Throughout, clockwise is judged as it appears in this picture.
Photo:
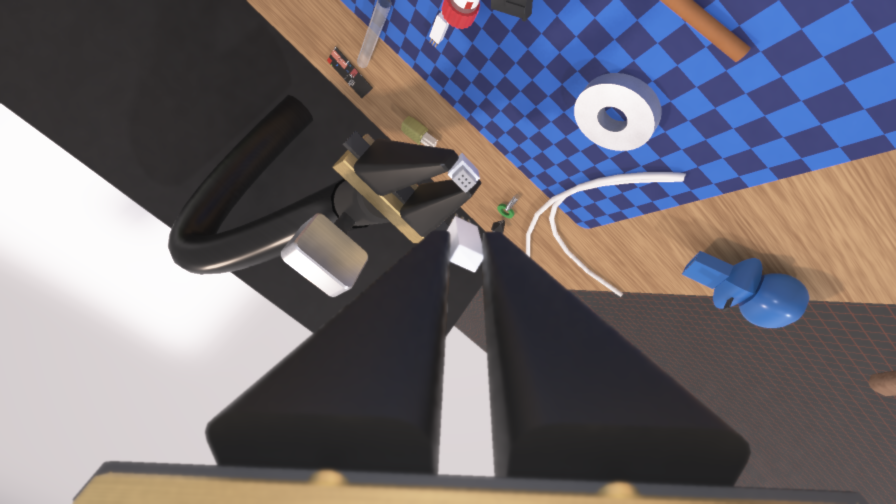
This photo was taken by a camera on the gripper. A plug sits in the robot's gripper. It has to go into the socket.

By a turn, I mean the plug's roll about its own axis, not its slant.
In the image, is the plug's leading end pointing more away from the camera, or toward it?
away
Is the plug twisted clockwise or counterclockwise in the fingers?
clockwise
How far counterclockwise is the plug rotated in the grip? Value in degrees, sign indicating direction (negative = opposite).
-27
